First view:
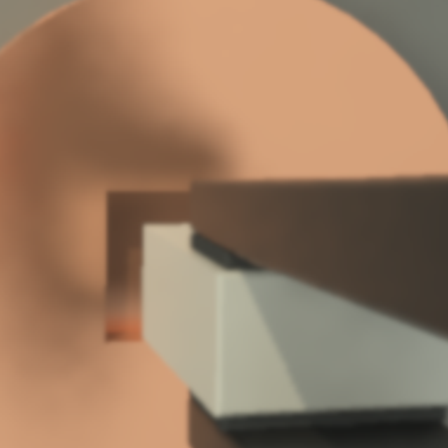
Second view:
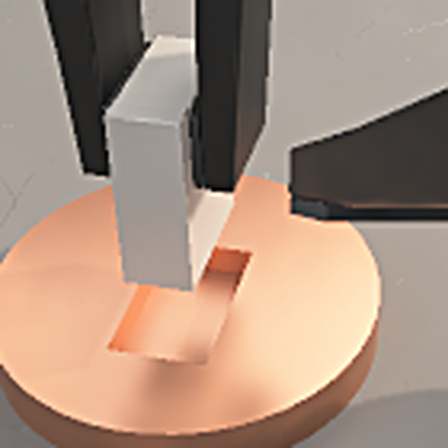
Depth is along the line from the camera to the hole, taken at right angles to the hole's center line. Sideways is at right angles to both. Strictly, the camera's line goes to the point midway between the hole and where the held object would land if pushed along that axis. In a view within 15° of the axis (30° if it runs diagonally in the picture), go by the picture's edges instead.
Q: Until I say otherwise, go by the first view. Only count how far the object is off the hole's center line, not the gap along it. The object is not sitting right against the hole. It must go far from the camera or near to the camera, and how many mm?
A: Far from the camera, by 1 mm.

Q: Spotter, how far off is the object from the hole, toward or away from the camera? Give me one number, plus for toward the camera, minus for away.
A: +1 mm
